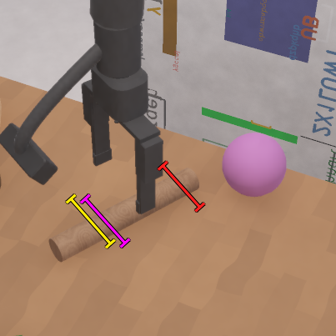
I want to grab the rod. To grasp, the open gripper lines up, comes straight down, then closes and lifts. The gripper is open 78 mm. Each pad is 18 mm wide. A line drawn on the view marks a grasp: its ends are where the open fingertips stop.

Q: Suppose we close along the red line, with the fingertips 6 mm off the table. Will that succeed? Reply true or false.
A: true
